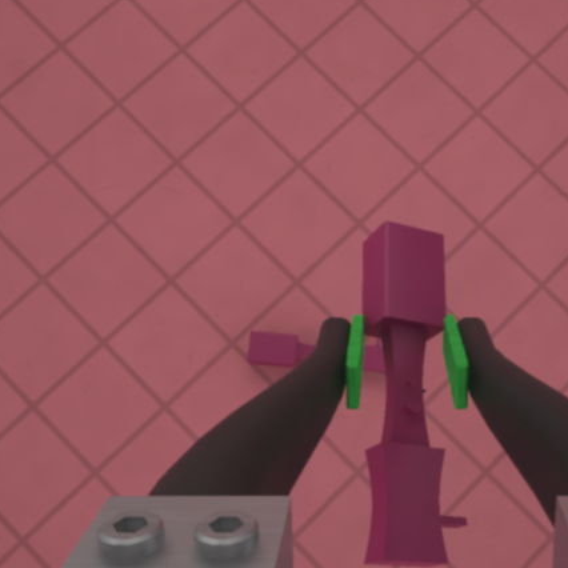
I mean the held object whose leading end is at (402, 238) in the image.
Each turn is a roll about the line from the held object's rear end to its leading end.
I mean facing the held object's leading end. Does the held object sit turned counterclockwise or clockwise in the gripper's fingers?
Counterclockwise
